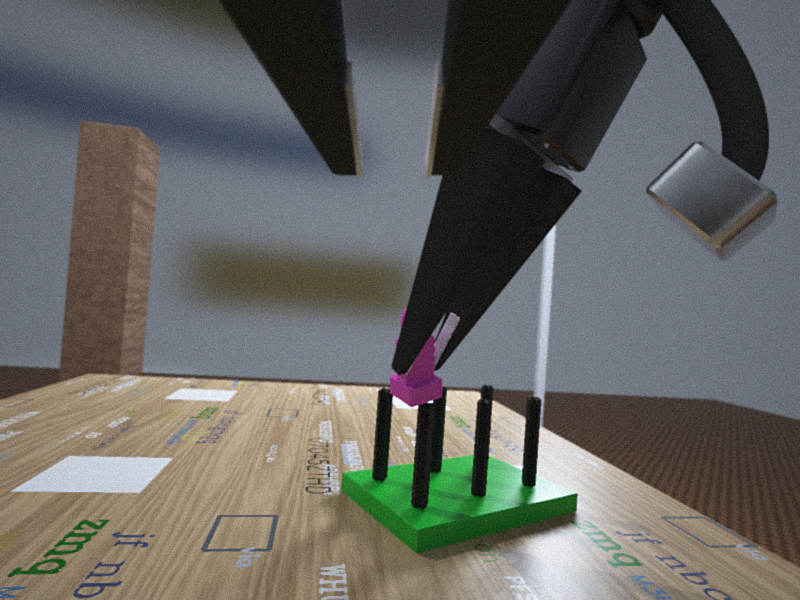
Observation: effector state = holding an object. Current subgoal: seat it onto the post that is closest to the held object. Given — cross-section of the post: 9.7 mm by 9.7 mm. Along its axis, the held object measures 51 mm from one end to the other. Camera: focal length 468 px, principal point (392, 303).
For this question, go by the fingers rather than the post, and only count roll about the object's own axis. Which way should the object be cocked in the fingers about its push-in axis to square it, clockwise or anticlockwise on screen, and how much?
anticlockwise, 18°
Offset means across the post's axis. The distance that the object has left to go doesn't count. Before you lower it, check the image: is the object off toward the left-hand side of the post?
Yes
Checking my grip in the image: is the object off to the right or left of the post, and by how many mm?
Left, 6 mm
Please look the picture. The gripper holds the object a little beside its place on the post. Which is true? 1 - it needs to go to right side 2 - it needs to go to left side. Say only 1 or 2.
1
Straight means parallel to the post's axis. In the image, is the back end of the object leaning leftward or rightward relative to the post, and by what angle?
Leftward, 4°
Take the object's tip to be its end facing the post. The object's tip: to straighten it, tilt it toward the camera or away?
Toward, by 17°.
